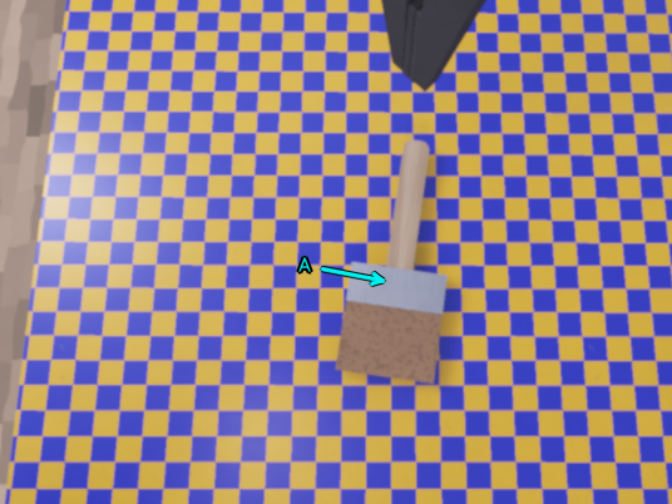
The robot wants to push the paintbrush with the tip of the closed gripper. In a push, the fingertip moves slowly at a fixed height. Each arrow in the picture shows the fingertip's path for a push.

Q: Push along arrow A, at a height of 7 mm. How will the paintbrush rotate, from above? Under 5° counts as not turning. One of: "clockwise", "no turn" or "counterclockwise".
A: no turn

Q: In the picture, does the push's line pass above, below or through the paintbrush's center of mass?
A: Through it

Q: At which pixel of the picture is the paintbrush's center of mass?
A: [397, 283]
